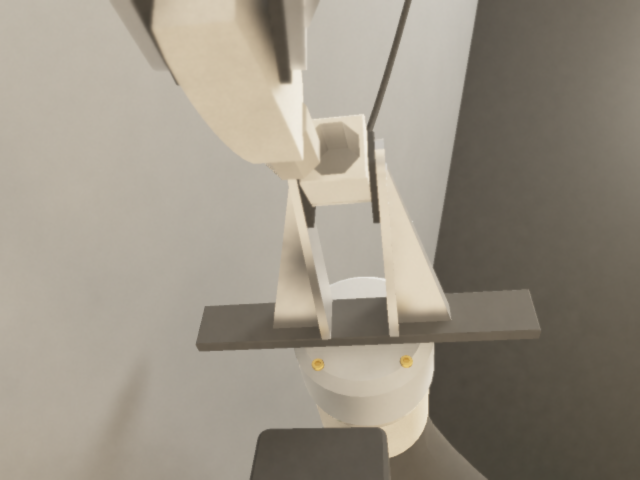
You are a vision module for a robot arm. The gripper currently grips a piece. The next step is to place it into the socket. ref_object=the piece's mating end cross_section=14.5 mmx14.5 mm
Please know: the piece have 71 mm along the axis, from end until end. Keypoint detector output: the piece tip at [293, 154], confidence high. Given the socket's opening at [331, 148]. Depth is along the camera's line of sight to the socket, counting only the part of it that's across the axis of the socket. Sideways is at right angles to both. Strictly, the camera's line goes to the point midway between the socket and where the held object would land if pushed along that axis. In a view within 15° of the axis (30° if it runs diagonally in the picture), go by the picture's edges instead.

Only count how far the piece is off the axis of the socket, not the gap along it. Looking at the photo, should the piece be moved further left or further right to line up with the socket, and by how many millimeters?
Further right, 10.2 mm
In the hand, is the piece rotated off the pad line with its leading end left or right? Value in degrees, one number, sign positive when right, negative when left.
8
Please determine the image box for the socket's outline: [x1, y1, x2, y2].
[304, 121, 360, 175]
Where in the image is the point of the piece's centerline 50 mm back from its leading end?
[239, 50]
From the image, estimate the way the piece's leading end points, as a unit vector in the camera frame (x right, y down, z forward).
[0.15, 0.21, 0.97]
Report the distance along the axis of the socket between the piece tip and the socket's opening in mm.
0.1 mm
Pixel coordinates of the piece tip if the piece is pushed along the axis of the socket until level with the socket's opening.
[293, 155]
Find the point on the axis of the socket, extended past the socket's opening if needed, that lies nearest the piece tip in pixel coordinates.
[331, 147]
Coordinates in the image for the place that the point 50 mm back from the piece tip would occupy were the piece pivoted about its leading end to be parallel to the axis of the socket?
[239, 50]
